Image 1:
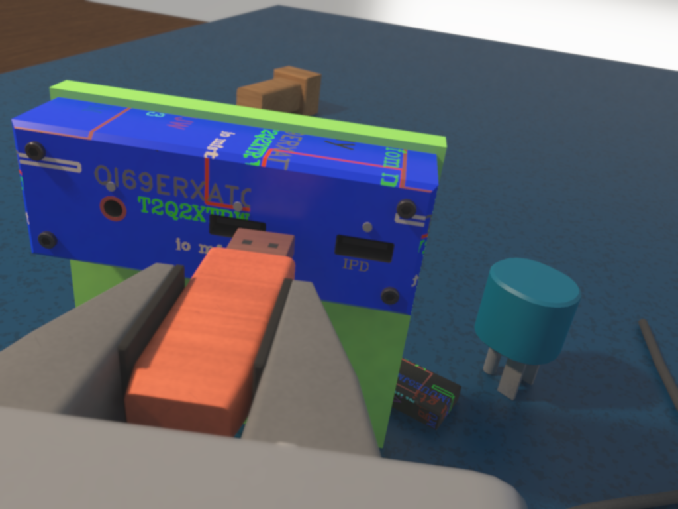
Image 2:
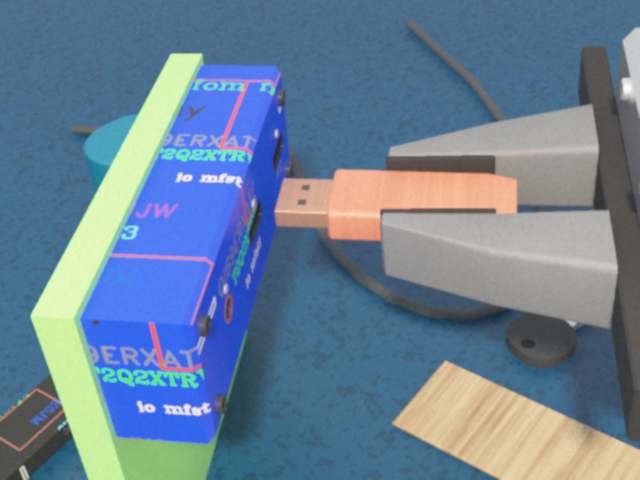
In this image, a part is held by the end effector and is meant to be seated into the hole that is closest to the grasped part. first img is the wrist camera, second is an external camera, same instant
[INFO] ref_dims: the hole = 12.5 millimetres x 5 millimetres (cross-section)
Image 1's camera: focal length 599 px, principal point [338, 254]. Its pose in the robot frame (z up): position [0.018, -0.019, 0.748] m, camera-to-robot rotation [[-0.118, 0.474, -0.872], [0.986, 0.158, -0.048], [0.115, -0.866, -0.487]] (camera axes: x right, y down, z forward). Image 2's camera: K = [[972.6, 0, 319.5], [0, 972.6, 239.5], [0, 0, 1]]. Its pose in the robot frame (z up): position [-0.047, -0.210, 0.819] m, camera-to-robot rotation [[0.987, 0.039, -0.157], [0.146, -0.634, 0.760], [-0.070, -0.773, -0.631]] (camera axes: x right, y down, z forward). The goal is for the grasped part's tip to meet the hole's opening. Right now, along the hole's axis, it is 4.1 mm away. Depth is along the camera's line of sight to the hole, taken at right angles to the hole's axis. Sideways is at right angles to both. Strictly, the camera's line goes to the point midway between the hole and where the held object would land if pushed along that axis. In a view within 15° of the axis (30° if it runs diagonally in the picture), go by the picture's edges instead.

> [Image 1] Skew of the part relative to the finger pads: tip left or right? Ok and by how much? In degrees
1° right
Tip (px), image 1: [266, 240]
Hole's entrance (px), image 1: [237, 228]
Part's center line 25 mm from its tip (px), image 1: [233, 307]
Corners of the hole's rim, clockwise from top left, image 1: [209, 213], [266, 222], [265, 243], [208, 234]
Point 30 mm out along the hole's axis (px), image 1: [190, 305]
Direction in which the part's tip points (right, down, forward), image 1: [0.12, -0.47, 0.87]
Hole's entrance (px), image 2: [255, 222]
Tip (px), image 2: [279, 201]
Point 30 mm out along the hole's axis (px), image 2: [391, 227]
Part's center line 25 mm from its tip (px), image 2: [390, 205]
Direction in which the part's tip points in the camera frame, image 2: [-0.99, -0.04, 0.16]
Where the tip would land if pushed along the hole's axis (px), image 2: [261, 201]
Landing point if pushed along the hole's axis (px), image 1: [270, 232]
